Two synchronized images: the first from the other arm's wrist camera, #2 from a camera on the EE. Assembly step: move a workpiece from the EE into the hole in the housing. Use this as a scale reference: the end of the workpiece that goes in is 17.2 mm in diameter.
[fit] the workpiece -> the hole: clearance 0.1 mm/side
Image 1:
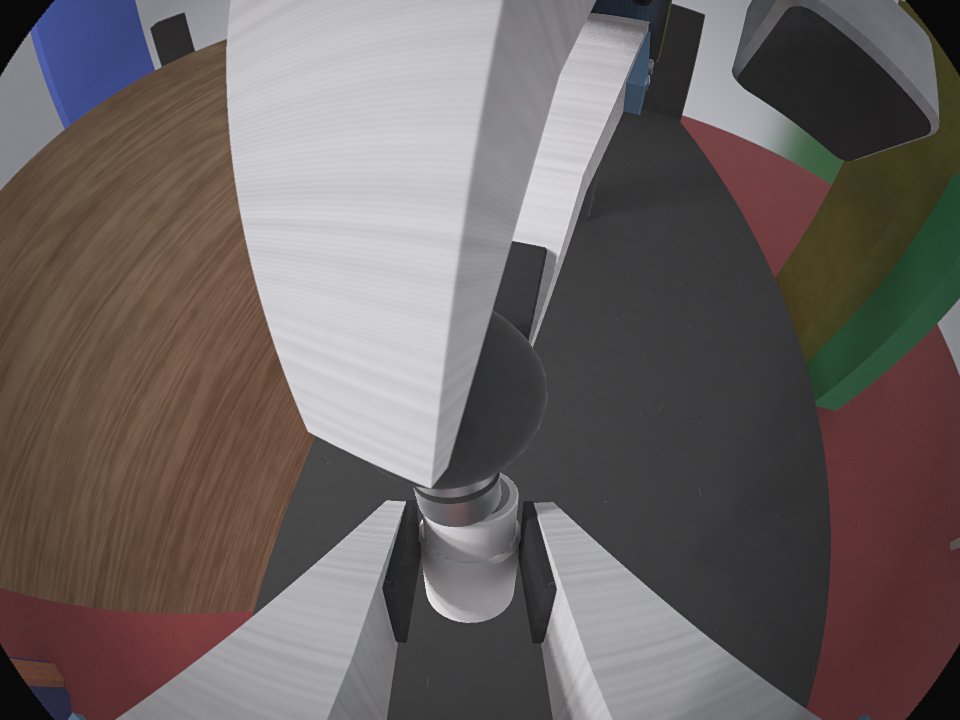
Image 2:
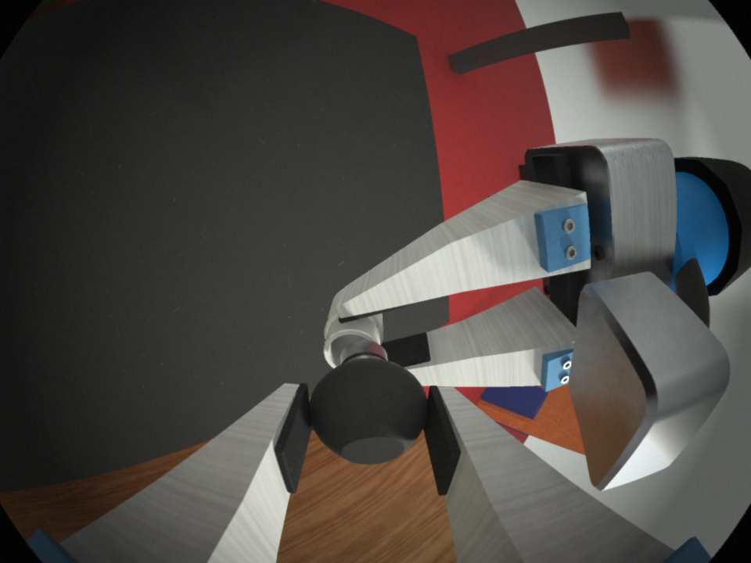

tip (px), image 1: (459, 498)
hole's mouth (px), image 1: (469, 491)
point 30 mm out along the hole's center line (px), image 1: (469, 358)
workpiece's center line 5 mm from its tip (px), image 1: (456, 480)
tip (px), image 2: (363, 357)
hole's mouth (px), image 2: (351, 354)
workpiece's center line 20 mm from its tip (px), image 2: (367, 400)
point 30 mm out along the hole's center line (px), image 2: (345, 417)
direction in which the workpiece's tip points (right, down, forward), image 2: [-0.10, -0.46, 0.88]
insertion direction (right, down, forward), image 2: [-0.01, -0.38, 0.93]
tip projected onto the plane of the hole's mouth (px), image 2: (363, 355)
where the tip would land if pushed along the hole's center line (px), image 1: (459, 502)

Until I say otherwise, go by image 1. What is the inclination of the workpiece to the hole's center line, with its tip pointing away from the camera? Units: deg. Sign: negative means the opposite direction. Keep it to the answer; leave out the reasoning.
3

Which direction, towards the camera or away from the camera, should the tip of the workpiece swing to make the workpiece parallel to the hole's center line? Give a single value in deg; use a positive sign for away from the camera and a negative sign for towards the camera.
-3

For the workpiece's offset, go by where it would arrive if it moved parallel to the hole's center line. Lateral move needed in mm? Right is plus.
2.1 mm

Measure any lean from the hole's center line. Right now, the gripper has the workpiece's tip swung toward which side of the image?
Right

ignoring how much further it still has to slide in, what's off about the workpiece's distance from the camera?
it's too close

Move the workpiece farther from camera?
Yes
